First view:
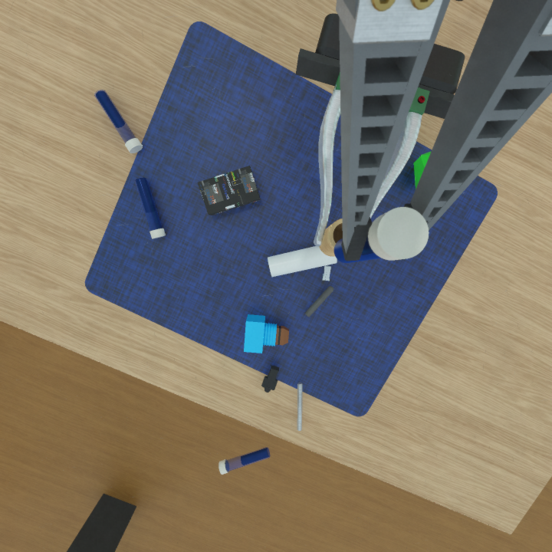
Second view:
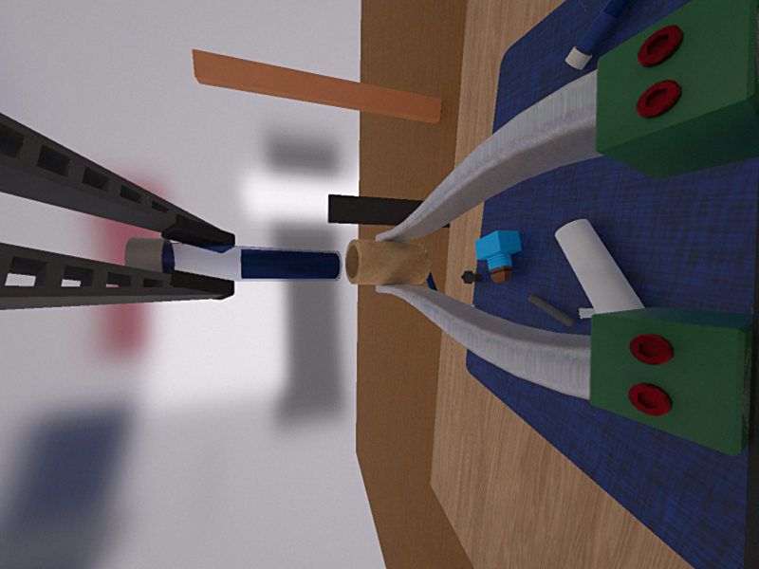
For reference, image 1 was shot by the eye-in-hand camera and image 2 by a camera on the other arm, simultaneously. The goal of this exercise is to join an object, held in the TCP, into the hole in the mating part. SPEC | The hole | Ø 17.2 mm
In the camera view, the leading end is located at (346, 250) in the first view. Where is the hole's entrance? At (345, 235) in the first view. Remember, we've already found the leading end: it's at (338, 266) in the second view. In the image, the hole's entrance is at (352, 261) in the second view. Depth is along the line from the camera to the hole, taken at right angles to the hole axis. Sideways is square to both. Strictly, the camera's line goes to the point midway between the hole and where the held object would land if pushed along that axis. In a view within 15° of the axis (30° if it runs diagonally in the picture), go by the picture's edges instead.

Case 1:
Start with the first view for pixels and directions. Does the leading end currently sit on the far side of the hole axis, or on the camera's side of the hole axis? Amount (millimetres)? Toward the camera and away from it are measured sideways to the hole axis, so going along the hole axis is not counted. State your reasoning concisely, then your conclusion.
The first view: leading end at (346, 250), hole at (345, 235)
The second view: leading end at (338, 266), hole at (352, 261)
Let g be the gap along the axis, d the offset away from the first view's camera, and s the offset downward in the first view
s ≈ 9.2 mm
In the first view it looks -4.2 mm out along the axis: 0.28 g + 0.96 d - 0.08 s = -4.2
In the second view it looks 7.6 mm out along the axis: 0.94 g - 0.23 d + 0.26 s = 7.6
Solving: g = 4.3 mm, d = -4.9 mm
Answer: camera's side, 4.9 mm
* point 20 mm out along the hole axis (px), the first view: (354, 231)
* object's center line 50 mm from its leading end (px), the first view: (372, 242)
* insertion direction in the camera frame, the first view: [-0.03, 0.00, 1.00]
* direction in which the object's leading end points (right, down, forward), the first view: [-0.03, 0.00, 1.00]
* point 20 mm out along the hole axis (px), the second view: (312, 260)
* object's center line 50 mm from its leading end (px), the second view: (231, 263)
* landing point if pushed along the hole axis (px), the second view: (345, 266)
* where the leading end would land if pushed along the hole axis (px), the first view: (344, 251)
